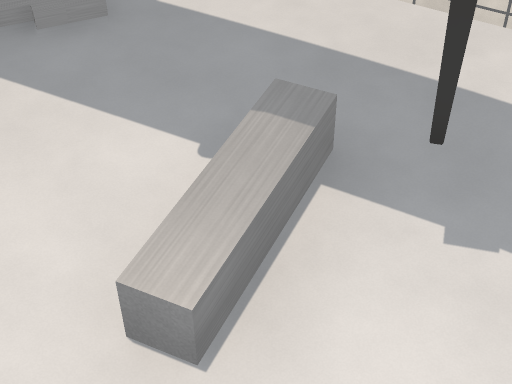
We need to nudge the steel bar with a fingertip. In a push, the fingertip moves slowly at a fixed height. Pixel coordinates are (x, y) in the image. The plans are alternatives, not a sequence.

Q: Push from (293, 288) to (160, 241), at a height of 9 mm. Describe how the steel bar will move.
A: It slides, and turns clockwise by about 35° (seen from above).

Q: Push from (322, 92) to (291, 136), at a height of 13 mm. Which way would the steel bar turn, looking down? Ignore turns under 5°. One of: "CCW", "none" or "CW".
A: none

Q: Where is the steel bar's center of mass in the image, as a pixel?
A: (241, 204)

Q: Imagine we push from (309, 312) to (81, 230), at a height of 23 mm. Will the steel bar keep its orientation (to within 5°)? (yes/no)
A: no

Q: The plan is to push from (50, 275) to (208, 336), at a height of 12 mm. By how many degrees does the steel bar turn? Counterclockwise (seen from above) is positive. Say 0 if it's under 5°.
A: 23

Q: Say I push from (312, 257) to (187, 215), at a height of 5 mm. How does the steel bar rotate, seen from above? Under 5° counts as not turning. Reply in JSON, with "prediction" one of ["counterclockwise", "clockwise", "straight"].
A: {"prediction": "clockwise"}

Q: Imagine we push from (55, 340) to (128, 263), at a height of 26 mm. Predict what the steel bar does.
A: It slides along with almost no turn.

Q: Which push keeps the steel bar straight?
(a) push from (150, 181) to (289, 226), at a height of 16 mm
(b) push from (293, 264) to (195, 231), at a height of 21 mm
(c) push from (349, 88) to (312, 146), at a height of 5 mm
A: (c)
